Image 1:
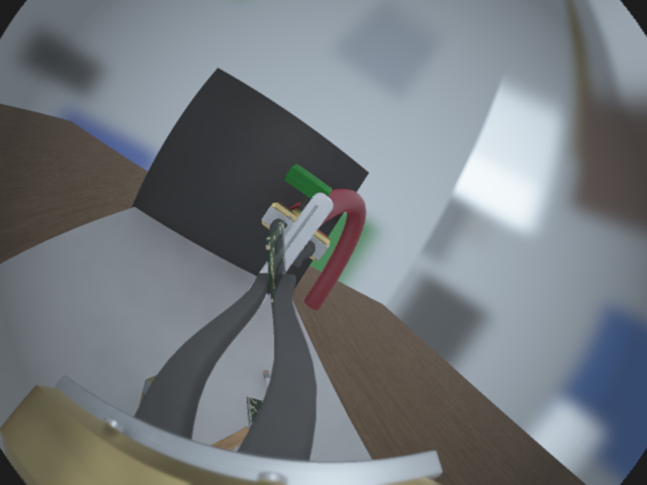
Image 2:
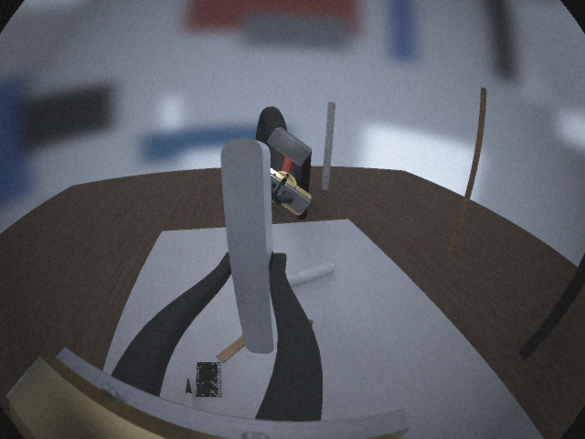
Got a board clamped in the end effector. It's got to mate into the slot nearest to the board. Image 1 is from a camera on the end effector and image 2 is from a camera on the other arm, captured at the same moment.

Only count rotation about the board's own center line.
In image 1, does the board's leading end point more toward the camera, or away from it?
Away
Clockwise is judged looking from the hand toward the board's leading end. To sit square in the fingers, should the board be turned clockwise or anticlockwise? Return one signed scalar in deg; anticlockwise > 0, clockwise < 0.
0
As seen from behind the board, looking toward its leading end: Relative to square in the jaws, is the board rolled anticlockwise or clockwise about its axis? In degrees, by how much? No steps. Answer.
0 degrees
